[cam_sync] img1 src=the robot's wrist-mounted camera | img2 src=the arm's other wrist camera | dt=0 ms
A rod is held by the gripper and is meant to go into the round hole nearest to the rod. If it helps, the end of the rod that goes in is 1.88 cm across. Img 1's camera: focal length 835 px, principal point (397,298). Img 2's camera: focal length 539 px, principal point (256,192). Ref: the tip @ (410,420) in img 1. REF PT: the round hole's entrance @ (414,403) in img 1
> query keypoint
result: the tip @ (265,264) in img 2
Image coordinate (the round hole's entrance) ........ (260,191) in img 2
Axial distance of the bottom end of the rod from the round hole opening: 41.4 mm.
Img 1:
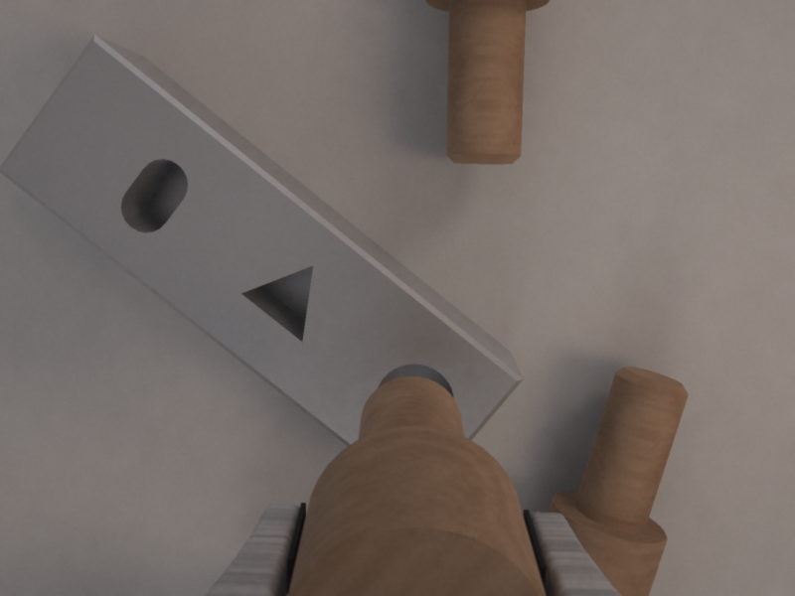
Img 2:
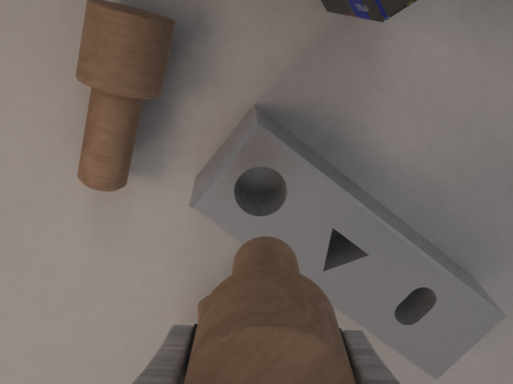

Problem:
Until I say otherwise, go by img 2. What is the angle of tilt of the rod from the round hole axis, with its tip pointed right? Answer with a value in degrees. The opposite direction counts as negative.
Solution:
2

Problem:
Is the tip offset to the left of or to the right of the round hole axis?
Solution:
Left

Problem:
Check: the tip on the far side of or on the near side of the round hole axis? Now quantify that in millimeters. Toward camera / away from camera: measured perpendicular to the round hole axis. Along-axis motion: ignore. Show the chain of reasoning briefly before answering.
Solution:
Img 2: tip at (265,264), round hole at (260,191)
Img 1: tip at (410,420), round hole at (414,403)
Let g be the gap along the axis, d the offset away from img 2's camera, and s the offset to the right in img 2
s ≈ -1.2 mm
In img 2 it looks 21.3 mm out along the axis: 0.35 g + 0.94 d + 0.01 s = 21.3
In img 1 it looks 3.2 mm out along the axis: 0.25 g - 0.95 d + 0.19 s = 3.2
Solving: g = 41.4 mm, d = 7.3 mm
=> 7.3 mm to the far side

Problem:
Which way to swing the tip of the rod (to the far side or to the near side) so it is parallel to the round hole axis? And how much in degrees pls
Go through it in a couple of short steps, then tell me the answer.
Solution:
If it were straight, the rod would be seen about 28° from end-on
It's seen about 22° from end-on
Its back end leans 28 - 22 = 6° to the near side, so its tip points to the far side
=> 6° to the near side

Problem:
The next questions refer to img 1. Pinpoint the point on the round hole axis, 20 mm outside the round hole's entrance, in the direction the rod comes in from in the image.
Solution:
(412,426)

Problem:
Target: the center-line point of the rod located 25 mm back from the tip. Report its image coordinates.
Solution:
(412,479)

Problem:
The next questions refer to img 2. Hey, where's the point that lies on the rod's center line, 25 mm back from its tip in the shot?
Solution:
(266,302)

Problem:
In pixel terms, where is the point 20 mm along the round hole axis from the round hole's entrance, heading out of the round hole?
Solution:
(263,213)

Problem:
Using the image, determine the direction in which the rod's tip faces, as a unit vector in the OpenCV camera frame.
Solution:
[0.00, -0.24, 0.97]

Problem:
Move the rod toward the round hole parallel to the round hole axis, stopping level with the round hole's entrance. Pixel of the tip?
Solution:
(259,211)

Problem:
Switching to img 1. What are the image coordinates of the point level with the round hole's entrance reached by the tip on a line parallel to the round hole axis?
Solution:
(415,372)

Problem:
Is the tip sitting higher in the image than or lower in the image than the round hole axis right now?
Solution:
Higher

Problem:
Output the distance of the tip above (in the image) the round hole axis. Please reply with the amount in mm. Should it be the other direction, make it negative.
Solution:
7.5
